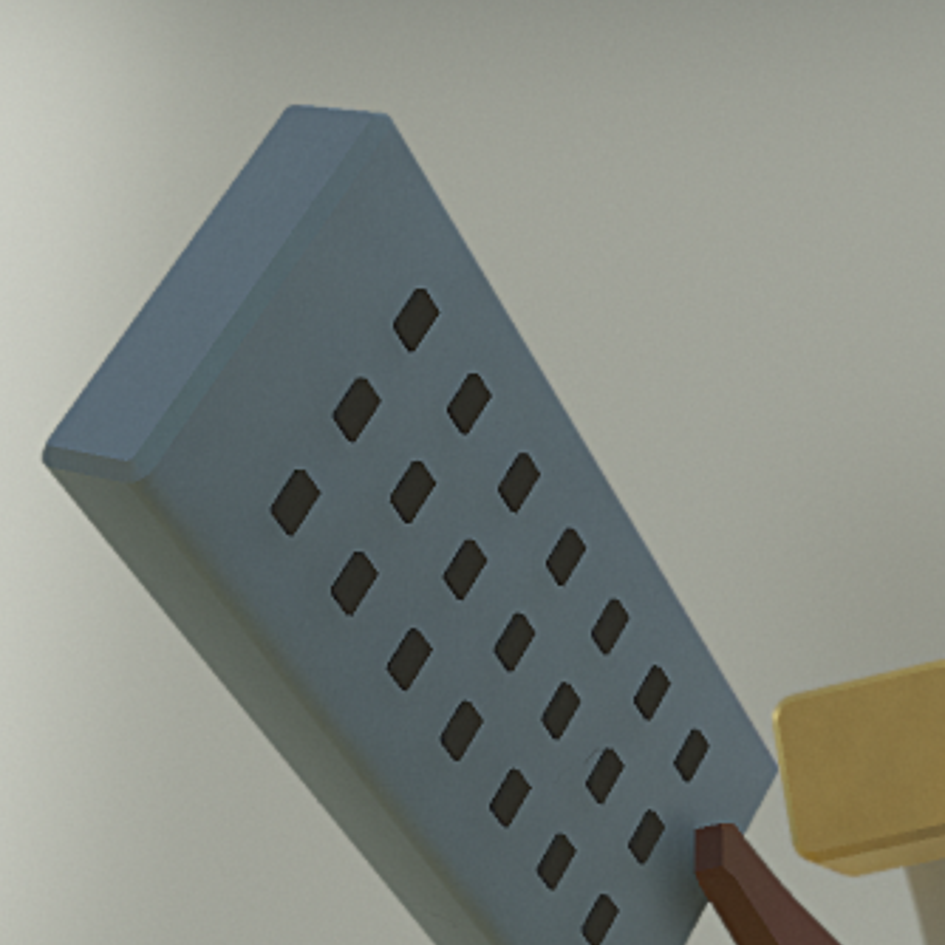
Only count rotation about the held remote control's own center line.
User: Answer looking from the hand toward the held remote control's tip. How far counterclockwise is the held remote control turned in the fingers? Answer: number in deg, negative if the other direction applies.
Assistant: 29
